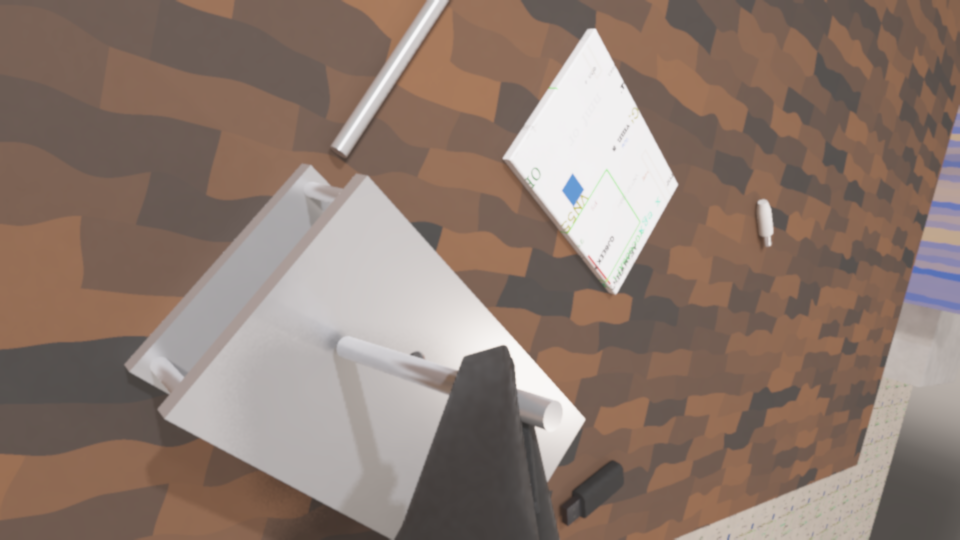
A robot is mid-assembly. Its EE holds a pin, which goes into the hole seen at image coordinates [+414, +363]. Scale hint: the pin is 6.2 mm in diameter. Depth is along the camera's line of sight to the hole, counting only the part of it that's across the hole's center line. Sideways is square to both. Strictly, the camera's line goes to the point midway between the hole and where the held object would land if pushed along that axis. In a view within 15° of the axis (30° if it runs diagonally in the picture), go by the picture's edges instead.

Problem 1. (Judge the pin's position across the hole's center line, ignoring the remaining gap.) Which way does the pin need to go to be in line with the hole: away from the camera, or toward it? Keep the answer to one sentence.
It needs to go away from the camera.

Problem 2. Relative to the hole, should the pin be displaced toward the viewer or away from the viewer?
Away from the viewer

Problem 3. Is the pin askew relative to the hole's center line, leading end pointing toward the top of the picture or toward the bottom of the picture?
Down

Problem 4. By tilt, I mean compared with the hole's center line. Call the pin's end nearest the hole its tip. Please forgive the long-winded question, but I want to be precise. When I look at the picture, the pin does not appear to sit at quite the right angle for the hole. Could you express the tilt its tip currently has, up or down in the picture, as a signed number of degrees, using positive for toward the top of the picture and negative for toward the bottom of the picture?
-7°
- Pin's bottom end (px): (346, 347)
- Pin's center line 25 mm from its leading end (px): (400, 365)
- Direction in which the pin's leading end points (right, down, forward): [-0.71, -0.10, 0.70]
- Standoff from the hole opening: 2.8 mm
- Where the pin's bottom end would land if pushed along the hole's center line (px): (341, 344)
